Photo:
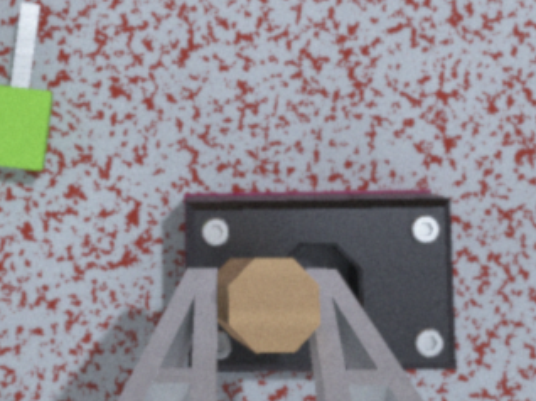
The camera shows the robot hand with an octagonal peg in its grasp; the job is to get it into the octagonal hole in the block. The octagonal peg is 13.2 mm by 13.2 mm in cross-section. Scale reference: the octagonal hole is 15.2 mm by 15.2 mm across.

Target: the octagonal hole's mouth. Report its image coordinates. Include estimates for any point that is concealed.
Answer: x=318, y=288
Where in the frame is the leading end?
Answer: x=246, y=296
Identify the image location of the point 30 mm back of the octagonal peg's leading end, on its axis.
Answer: x=271, y=304
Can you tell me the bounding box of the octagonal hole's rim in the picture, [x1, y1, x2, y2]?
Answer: [277, 246, 359, 329]
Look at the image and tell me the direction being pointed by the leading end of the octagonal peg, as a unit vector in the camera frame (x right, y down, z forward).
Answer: [-0.06, 0.19, 0.98]
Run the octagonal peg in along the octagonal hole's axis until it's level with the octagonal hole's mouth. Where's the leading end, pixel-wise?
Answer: x=243, y=287
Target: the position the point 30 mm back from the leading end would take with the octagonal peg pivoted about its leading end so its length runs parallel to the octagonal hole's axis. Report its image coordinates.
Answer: x=256, y=326
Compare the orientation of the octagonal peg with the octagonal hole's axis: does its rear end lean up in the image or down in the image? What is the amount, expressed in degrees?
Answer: Up, 6°
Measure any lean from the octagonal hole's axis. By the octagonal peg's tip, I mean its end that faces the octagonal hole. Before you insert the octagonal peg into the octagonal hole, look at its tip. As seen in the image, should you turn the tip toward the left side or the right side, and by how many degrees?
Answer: The right side, 4 degrees
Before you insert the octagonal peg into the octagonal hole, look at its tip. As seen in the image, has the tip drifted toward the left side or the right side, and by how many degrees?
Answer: The left side, 4 degrees
